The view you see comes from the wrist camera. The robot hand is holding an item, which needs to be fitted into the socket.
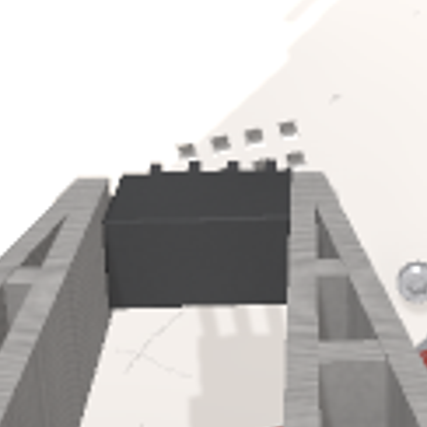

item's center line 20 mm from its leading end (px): (201, 254)
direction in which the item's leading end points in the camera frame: [-0.05, -0.25, 0.97]
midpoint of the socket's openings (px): (241, 156)
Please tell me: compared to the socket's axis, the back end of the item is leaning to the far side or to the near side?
near side
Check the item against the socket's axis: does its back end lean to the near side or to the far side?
near side
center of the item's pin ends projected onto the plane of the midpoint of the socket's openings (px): (222, 142)
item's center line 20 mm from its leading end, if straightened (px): (200, 262)
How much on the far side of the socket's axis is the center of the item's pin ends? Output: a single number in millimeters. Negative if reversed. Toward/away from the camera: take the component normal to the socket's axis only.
-1.8
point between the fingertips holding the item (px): (204, 232)
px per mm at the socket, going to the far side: 6.2
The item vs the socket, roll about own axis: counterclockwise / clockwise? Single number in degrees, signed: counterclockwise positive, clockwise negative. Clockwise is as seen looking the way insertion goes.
-12
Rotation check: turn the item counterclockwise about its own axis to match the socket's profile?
yes
